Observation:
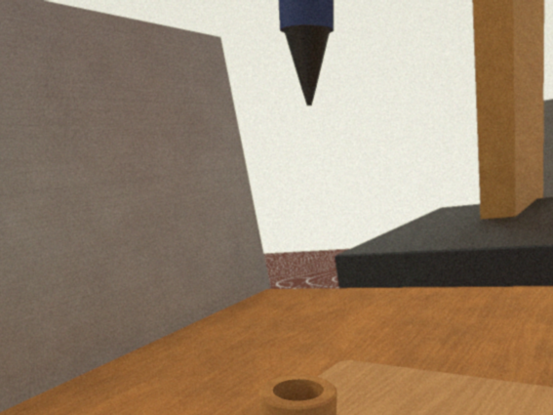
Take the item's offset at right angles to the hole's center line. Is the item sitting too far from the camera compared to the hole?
Yes

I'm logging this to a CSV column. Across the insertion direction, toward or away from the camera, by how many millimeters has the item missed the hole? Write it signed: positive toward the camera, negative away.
-3.8

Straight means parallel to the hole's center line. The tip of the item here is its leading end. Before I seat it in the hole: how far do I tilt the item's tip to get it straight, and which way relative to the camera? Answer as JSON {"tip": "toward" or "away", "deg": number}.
{"tip": "toward", "deg": 3}

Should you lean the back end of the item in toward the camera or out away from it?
away

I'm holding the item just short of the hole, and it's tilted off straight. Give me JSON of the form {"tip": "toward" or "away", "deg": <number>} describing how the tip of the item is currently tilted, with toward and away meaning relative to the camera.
{"tip": "away", "deg": 3}

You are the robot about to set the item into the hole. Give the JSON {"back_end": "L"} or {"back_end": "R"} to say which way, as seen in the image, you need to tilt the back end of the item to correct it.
{"back_end": "R"}

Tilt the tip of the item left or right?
Left

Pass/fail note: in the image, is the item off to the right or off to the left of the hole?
Off to the right

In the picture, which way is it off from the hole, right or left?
right
